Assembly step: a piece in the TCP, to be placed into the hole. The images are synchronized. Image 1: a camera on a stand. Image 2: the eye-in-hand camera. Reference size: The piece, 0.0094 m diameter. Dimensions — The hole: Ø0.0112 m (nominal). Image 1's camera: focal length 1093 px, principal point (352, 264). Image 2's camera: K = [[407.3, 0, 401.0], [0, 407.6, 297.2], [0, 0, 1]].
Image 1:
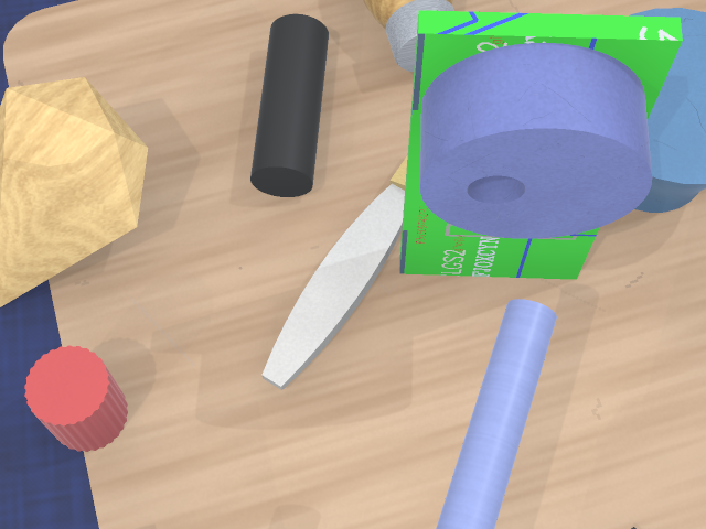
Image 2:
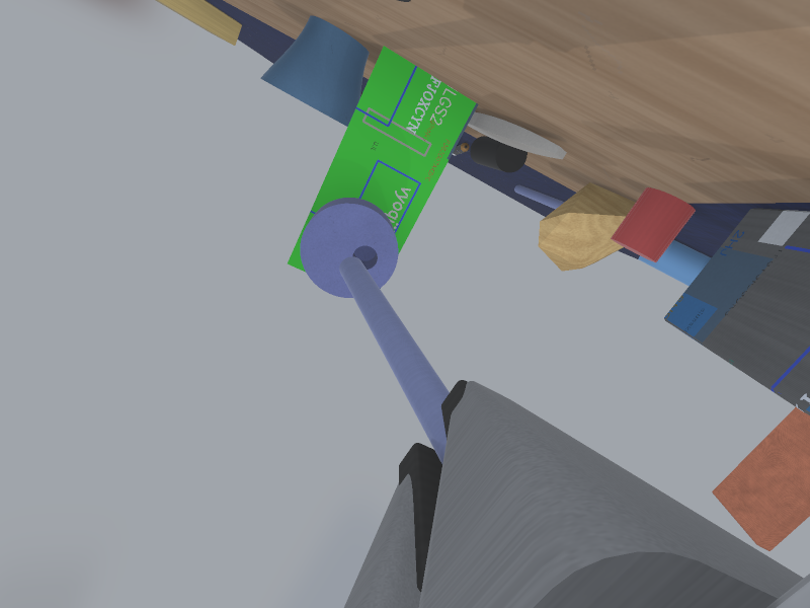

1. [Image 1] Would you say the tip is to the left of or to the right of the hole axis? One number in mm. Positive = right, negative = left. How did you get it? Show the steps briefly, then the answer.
Tip at (531, 311), hole at (496, 190)
Gap along the axis ≈ 24.8 mm
Pushed straight in, it lands at (528, 192)
Its miss has a component of 31.8 px right
Scale that way ≈ 5.23 px/mm
Offset = 31.8 / 5.23 = 6.1 mm
Final answer: 6.1
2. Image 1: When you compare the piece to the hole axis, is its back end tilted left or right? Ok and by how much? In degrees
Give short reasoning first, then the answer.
Tip at (531, 311)
30 mm back along its center line: (485, 463)
If it were straight, that would be at (537, 472)
The difference has a component of 51.6 px left
At about 5.84 px/mm, that's 51.6 / 5.84 = 8.8 mm
Its back end leans asin(8.8 / 30) = 17° that way, so its tip points right
Final answer: Left, 17 deg
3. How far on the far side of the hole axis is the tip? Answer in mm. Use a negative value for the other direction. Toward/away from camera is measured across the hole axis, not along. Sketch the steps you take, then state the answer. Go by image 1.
Image 1: tip at (531, 311), hole at (496, 190)
Image 2: tip at (351, 267), hole at (365, 257)
Let g be the gap along the axis, d the offset away from image 1's camera, and s the offset to the right in image 1
s ≈ 6.1 mm
In image 1 it looks 22.4 mm out along the axis: 0.88 g + 0.48 d - 0.01 s = 22.4
In image 2 it looks 4.0 mm out along the axis: 0.28 g - 0.92 d - 0.29 s = 4.0
Solving: g = 24.8 mm, d = 1.3 mm
Final answer: 1.3
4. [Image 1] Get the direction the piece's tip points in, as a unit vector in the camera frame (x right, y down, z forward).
[0.33, -0.86, 0.38]
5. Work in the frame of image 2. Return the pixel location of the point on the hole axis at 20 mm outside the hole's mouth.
(365, 271)
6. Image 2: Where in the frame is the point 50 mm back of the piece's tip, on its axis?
(392, 336)
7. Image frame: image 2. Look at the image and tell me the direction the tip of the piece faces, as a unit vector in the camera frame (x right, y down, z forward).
[-0.34, -0.46, 0.82]
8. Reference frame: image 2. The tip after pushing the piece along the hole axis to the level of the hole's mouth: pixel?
(353, 250)
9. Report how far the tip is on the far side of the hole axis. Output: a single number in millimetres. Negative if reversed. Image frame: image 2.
-2.8
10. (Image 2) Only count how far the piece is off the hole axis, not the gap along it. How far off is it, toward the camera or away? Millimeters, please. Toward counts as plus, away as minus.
+2.8 mm
